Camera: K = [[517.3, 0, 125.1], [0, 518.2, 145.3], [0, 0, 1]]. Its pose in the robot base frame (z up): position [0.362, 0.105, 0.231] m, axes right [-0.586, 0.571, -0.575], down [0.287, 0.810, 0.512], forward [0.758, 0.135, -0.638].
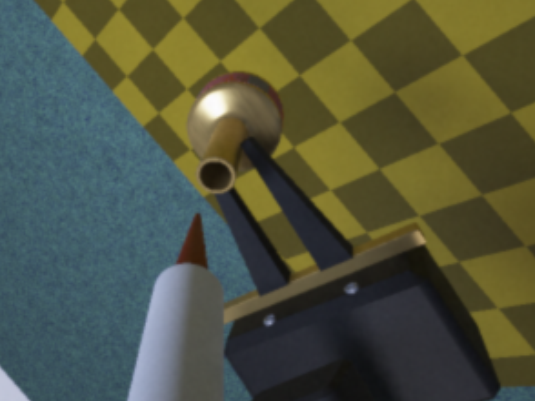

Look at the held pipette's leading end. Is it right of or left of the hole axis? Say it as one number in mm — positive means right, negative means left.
-0.8
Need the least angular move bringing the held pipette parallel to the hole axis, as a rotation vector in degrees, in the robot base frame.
[0, 9, 0]
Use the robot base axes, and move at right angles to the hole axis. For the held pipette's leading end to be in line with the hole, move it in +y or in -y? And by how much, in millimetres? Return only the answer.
-y, 0.5 mm
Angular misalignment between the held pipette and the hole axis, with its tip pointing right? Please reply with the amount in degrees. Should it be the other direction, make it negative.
-6
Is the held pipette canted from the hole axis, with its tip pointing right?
no
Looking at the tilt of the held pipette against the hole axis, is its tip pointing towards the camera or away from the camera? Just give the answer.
away
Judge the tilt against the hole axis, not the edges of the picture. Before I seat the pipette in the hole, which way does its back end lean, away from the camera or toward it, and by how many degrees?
Toward the camera, by 7 degrees.
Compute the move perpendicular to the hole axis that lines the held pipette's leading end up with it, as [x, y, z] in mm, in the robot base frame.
[-1.8, -0.5, -0.8]
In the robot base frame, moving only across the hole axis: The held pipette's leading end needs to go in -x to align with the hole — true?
yes
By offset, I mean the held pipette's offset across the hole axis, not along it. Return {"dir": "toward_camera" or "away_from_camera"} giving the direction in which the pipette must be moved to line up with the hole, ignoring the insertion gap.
{"dir": "toward_camera"}
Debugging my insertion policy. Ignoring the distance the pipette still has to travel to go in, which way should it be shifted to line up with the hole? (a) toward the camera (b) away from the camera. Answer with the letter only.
a
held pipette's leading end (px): [197, 215]
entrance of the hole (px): [215, 176]
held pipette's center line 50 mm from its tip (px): [187, 306]
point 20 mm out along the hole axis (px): [206, 201]
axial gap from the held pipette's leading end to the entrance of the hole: 27.4 mm
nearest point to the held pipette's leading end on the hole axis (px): [202, 211]
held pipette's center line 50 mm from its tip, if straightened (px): [158, 319]
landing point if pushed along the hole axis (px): [211, 179]
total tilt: 9°
